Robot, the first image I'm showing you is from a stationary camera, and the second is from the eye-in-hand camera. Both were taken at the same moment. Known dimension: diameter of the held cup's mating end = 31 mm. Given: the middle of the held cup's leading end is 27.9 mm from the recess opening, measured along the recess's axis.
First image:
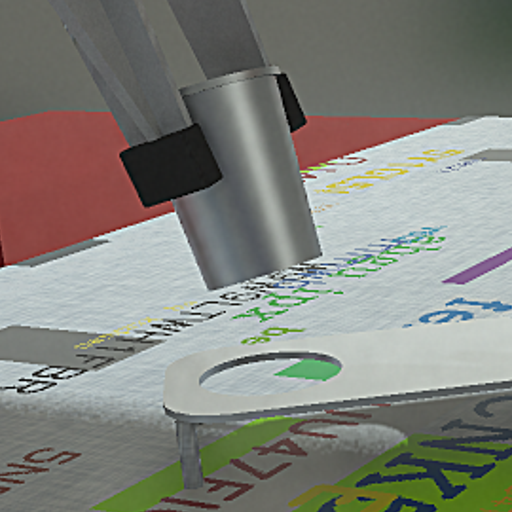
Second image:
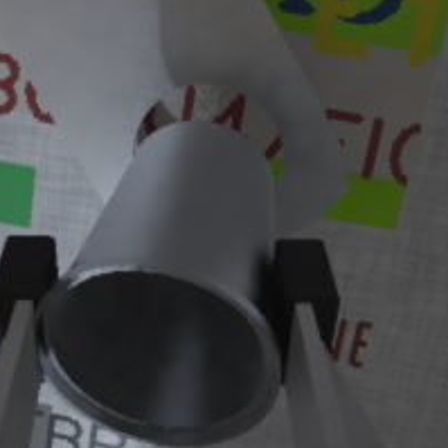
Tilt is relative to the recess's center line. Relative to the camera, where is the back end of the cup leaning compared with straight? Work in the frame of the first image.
Away from the camera
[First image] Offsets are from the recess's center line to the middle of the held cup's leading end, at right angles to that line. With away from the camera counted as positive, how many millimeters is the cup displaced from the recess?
-2.2 mm
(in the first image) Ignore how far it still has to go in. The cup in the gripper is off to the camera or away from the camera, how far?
To the camera, 2.2 mm.
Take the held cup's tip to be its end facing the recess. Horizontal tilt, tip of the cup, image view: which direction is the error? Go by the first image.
Right
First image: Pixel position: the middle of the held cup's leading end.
(265, 273)
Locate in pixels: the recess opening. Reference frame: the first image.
(270, 372)
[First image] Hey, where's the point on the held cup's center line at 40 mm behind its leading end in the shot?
(216, 124)
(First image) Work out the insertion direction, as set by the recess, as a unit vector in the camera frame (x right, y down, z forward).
[0.05, 0.95, 0.32]
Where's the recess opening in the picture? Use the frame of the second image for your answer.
(207, 157)
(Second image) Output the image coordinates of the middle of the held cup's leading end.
(201, 183)
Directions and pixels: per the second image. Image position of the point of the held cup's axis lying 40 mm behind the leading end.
(164, 319)
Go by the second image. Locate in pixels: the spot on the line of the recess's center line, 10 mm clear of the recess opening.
(203, 169)
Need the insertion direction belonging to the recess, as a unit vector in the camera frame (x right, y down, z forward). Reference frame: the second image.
[0.12, -0.24, 0.96]
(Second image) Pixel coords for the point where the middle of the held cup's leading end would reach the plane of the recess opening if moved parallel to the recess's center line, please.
(211, 147)
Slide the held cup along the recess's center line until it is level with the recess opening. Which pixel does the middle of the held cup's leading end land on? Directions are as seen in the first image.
(277, 374)
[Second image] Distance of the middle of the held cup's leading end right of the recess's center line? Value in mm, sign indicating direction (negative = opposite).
0.4
